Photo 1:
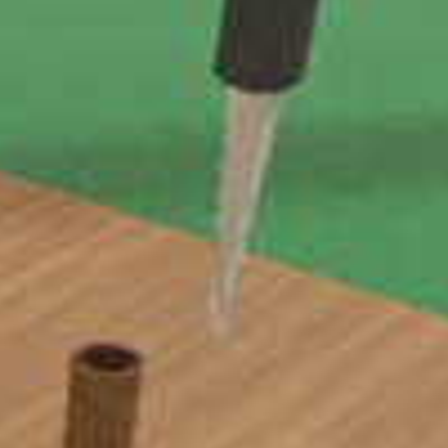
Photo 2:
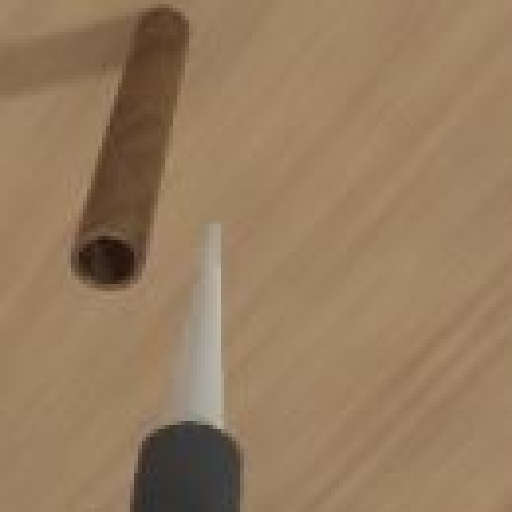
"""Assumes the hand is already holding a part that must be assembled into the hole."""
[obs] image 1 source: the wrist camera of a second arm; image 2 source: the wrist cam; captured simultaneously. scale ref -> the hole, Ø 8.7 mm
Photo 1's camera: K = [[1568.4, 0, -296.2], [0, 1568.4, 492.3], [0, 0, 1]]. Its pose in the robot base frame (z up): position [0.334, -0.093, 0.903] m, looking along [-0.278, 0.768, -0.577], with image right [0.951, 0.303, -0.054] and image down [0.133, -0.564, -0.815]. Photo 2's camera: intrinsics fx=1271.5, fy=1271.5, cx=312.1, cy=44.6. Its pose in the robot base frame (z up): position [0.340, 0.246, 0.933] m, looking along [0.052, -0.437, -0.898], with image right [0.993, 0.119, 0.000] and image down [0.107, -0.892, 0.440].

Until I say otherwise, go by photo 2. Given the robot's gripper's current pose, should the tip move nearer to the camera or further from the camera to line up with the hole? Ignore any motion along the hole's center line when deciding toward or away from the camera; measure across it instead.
Further
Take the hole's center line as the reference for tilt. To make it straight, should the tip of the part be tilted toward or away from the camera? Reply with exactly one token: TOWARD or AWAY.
AWAY
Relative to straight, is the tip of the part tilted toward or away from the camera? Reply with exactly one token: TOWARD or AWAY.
TOWARD
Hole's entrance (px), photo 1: (107, 359)
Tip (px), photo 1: (212, 343)
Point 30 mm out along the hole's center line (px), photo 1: (126, 182)
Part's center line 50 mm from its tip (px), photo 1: (264, 40)
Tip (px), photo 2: (213, 227)
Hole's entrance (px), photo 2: (107, 260)
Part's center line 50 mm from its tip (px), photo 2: (187, 491)
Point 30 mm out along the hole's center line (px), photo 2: (74, 396)
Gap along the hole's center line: 0 mm
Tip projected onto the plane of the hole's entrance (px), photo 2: (213, 226)
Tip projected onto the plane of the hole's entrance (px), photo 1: (212, 344)
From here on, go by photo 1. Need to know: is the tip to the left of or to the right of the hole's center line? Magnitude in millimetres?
Right, 16 mm
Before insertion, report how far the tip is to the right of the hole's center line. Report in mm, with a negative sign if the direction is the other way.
+16
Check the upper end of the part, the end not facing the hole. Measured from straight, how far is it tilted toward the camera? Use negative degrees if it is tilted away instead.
3°
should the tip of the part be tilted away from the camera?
no
